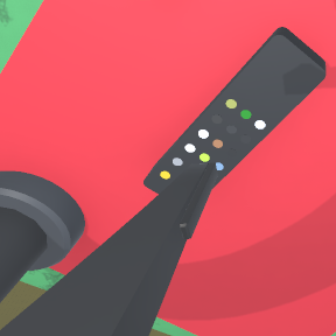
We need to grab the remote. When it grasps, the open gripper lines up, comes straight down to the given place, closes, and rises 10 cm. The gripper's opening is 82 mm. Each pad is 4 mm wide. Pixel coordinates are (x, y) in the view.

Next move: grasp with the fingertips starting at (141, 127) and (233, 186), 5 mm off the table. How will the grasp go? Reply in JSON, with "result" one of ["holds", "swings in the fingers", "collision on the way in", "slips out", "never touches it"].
{"result": "holds"}
